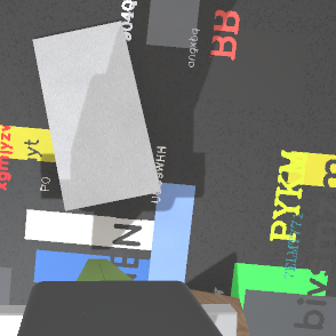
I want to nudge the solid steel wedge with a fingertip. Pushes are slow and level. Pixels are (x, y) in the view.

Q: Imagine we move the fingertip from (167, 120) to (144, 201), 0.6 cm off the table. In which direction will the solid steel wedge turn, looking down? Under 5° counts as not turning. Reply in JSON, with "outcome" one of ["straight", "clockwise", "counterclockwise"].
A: {"outcome": "clockwise"}
